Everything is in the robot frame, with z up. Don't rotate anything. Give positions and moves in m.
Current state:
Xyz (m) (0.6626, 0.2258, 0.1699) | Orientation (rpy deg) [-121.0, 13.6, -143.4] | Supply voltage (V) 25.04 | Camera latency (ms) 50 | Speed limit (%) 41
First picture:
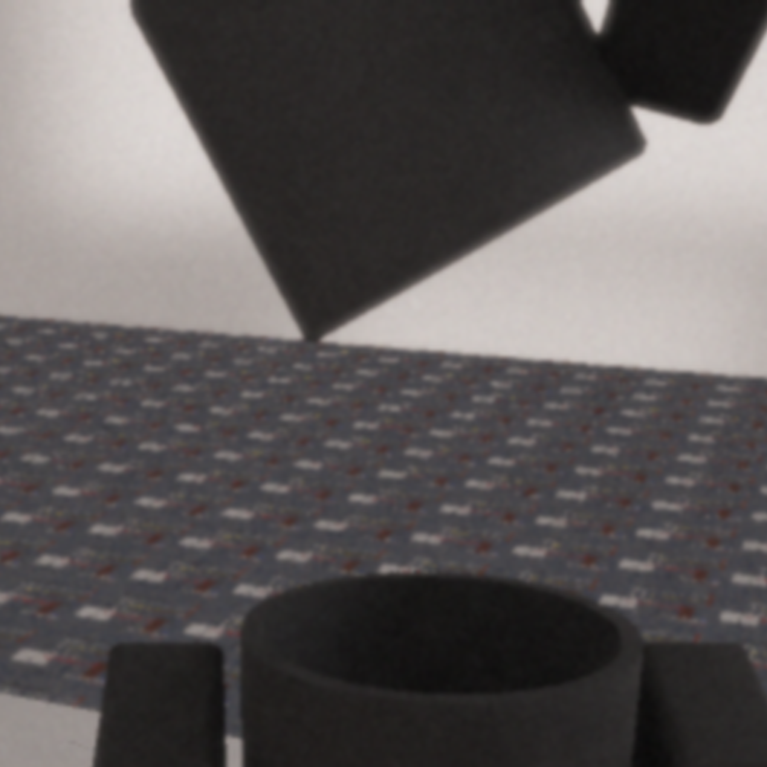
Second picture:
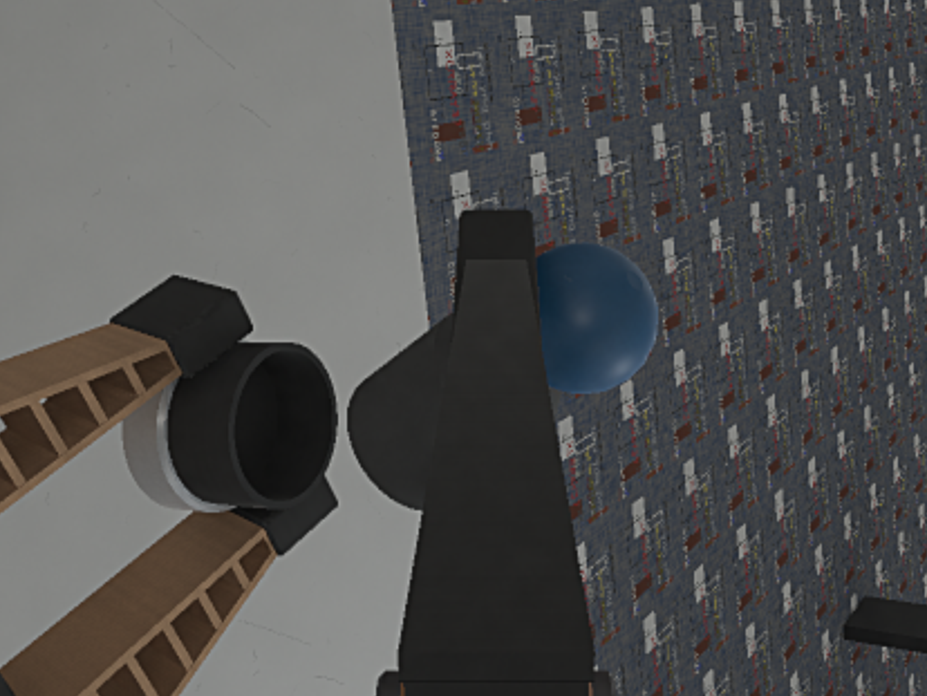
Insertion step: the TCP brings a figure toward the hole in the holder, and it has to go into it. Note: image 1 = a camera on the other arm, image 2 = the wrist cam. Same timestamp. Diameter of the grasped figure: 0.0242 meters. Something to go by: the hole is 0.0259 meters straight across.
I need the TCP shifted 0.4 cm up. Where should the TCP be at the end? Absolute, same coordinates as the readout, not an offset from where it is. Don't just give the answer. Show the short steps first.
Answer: Now at (0.6626, 0.2258, 0.1699)
Move by (0.0000, 0.0000, 0.0040)
x: 0.6626 + 0.0000 = 0.6626
y: 0.2258 + 0.0000 = 0.2258
z: 0.1699 + 0.0040 = 0.1739
=> (0.6626, 0.2258, 0.1739)
